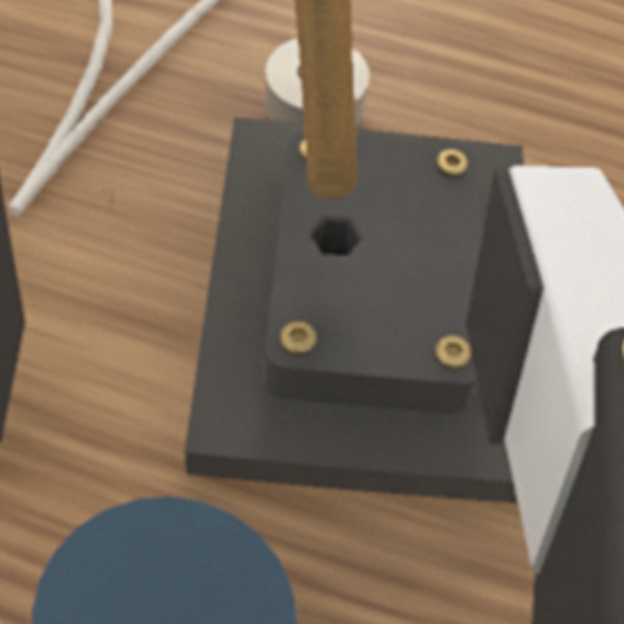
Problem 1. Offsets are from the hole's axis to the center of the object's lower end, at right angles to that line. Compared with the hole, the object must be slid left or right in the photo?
Right
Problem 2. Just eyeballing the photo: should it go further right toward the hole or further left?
It should go further right.
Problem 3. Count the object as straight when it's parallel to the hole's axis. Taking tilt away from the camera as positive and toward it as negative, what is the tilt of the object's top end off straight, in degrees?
+9°
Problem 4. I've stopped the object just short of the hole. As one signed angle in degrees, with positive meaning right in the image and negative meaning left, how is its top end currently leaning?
-8°
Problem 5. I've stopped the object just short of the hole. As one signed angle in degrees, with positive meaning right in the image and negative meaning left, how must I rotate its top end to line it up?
8°
